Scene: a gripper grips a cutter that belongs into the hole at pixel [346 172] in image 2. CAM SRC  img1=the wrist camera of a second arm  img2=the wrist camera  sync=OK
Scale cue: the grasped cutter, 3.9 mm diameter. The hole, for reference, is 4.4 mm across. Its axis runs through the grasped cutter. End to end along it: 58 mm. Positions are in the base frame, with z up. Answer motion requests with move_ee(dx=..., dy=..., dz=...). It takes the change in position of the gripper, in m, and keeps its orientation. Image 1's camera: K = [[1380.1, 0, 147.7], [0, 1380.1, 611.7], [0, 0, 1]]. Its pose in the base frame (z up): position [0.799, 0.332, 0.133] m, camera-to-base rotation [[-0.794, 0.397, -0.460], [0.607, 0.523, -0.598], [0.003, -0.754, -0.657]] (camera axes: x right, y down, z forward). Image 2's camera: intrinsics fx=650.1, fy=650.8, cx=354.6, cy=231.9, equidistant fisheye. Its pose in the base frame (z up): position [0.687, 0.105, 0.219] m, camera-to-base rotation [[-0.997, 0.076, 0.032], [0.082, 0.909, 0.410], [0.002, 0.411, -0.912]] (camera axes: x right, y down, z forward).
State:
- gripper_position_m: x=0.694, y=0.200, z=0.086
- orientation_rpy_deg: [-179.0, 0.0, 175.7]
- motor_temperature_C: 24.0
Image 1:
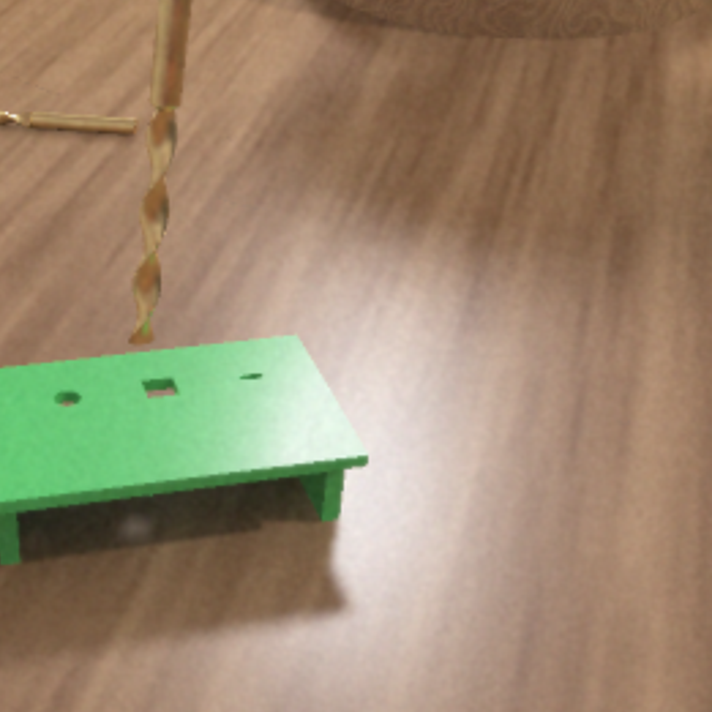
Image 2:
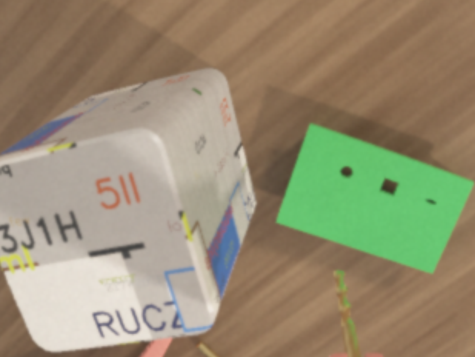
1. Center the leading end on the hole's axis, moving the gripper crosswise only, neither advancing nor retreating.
move_ee(dx=-0.004, dy=-0.025, dz=0.000)
